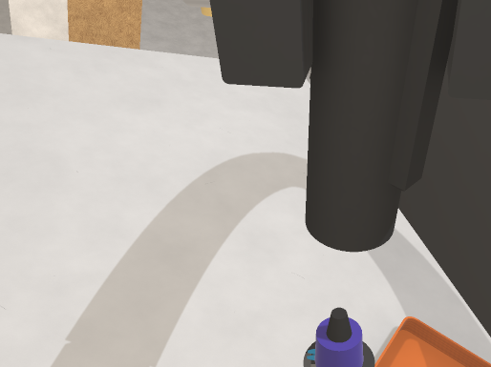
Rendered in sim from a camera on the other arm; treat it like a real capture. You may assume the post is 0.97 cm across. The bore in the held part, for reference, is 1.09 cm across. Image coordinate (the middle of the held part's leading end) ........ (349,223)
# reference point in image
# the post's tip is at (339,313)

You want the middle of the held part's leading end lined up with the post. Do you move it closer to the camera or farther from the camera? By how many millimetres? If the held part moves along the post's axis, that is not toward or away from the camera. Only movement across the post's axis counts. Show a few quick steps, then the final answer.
Leading end at (349,223), post at (339,313)
Gap along the axis ≈ 23.5 mm
Pushed straight on, it lands at (347,330)
Its miss has a component of 16.6 px closer to the camera
Scale that way ≈ 4.19 px/mm
Offset = 16.6 / 4.19 = 4.0 mm
So: farther, 4.0 mm
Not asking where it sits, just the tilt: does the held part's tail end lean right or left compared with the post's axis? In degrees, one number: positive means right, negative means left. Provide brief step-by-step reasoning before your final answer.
Leading end at (349,223)
20 mm back along its center line: (365,89)
If it were straight, that would be at (352,88)
The difference has a component of 12.9 px right
At about 8.51 px/mm, that's 12.9 / 8.51 = 1.5 mm
Its tail end leans asin(1.5 / 20) = 4° that way, so its leading end points left
So: 4
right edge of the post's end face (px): (347,313)
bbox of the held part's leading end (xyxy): [305, 197, 393, 253]
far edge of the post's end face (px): (339,307)
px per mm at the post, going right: 5.5
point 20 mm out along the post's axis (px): (339,225)
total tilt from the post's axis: 4°
